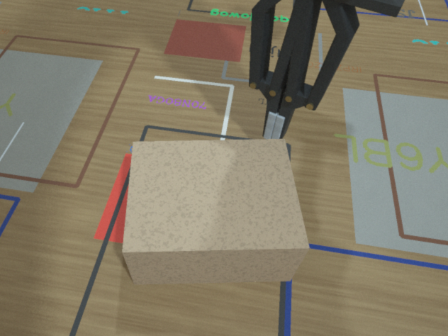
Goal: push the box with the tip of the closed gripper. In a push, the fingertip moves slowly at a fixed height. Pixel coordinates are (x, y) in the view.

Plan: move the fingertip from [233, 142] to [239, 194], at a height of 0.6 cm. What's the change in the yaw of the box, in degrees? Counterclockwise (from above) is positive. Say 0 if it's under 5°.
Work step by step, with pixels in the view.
In the view, it goes mostly down.
The center of mass is at [210, 210]. Projected to the push's height, it's at [209, 224].
The push's line passes right of the center of mass.
Pushing down, right of the center of mass, turns it clockwise.
Answer: -23
